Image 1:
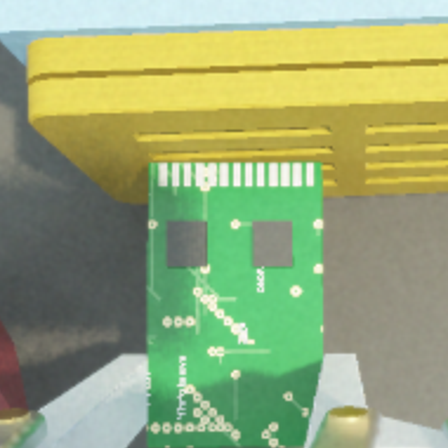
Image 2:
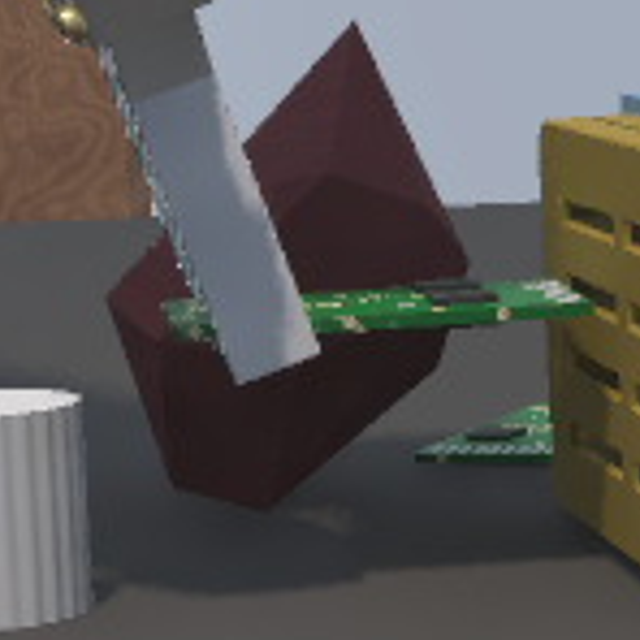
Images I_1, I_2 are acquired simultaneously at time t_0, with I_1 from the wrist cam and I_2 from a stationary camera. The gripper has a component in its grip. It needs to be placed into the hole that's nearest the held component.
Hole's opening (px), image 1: [241, 153]
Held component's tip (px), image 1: [235, 163]
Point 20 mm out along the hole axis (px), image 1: [246, 273]
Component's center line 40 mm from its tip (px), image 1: [236, 405]
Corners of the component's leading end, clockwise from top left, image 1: [148, 162], [321, 161], [322, 164], [150, 165]
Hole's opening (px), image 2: [589, 297]
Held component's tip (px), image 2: [573, 296]
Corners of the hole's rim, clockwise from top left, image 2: [565, 277], [615, 300], [615, 317], [566, 294]
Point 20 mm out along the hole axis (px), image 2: [418, 308]
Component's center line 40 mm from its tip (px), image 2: [228, 317]
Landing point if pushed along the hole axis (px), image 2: [588, 295]
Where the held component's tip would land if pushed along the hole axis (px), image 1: [235, 153]
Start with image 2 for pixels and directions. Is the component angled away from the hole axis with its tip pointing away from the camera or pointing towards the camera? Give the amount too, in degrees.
Towards, 2.0°
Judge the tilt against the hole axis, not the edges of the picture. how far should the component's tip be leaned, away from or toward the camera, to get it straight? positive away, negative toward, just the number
+2.0°
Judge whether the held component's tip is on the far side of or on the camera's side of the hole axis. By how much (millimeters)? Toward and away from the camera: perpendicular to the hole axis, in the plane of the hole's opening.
Far side, 1.0 mm
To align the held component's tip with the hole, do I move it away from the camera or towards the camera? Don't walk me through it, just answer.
Towards
